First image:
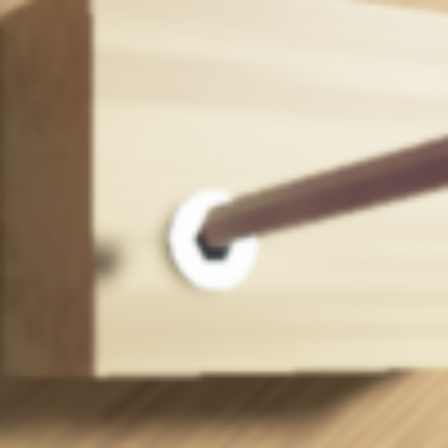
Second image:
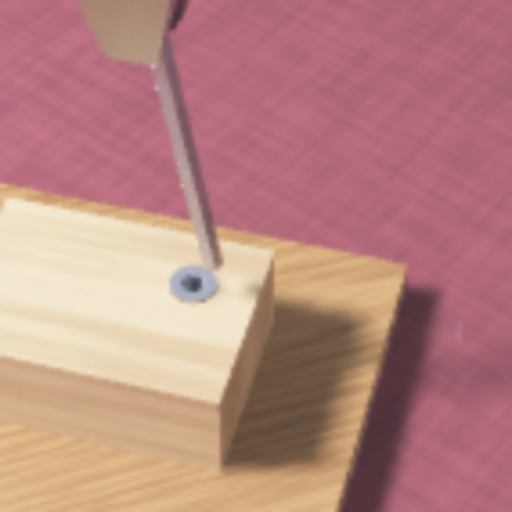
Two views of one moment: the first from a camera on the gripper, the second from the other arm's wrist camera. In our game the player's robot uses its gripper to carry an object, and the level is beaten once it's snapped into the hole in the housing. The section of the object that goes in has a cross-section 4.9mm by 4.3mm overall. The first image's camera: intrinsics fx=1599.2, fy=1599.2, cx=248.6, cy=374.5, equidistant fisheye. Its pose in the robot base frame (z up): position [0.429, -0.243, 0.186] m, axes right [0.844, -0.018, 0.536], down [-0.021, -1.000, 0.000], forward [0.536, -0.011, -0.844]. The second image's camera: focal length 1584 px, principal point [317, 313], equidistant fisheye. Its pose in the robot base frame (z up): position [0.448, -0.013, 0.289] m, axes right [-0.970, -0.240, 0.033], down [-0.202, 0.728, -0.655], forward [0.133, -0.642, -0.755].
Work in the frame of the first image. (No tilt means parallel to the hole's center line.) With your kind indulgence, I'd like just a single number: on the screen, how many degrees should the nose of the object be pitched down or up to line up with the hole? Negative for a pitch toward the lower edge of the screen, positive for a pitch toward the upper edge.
+5°

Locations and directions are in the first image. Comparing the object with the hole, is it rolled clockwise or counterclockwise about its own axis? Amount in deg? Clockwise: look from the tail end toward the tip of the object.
Unclear from this view: probably between 25° clockwise and 3° counterclockwise. I'd look again from closer, or from another side.

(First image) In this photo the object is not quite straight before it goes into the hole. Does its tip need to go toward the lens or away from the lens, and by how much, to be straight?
Away from the lens, 8°

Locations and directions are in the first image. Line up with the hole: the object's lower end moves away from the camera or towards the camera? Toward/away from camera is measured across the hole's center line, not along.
away

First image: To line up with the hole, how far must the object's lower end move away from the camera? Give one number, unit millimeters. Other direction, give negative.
4.7
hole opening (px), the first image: [214, 239]
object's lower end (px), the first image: [215, 226]
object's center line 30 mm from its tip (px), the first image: [418, 170]
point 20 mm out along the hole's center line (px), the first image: [318, 225]
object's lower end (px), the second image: [213, 263]
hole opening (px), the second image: [193, 282]
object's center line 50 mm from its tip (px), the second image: [171, 96]
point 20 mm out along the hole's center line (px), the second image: [190, 217]
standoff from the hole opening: 8.2 mm
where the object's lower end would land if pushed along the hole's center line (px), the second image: [213, 289]
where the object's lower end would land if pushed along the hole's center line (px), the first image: [176, 232]

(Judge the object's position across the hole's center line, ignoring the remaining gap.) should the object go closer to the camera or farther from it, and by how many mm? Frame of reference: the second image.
farther from the camera, 2.2 mm

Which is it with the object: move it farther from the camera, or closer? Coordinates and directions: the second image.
Move it farther from the camera, 2.2 mm.

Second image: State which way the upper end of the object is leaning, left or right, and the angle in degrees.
Left, 8 degrees

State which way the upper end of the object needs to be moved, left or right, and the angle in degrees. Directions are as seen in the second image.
Right, 8 degrees
